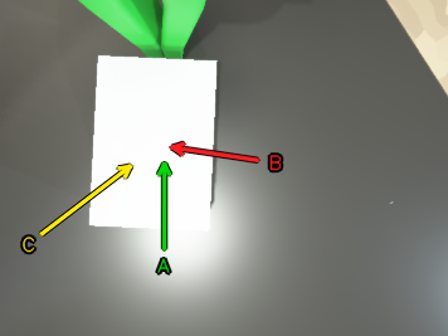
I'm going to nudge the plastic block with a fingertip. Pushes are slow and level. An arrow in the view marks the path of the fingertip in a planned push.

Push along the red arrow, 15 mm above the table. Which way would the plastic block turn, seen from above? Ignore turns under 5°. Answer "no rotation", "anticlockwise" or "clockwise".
no rotation
